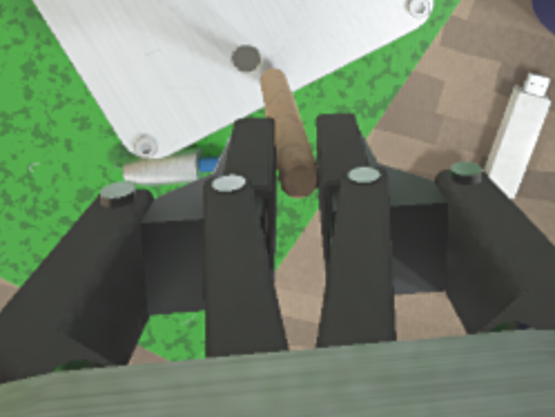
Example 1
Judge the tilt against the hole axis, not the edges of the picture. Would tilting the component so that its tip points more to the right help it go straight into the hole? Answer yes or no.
yes
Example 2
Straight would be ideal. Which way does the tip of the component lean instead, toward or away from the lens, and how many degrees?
Away from the lens, 2°
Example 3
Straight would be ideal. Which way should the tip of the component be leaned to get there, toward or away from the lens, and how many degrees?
Toward the lens, 2°
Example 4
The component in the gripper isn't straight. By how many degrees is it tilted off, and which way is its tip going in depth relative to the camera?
2°, tip away from the camera
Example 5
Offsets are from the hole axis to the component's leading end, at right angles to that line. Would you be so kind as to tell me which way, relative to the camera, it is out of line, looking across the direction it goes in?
Away from the camera
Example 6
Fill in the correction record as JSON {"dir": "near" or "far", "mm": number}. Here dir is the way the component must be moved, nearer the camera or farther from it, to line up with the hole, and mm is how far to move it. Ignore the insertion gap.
{"dir": "near", "mm": 4}
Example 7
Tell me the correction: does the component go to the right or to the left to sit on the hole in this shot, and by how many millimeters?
To the left, 8 millimeters
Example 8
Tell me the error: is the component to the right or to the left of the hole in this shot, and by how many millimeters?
To the right, 8 millimeters
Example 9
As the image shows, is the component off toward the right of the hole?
Yes
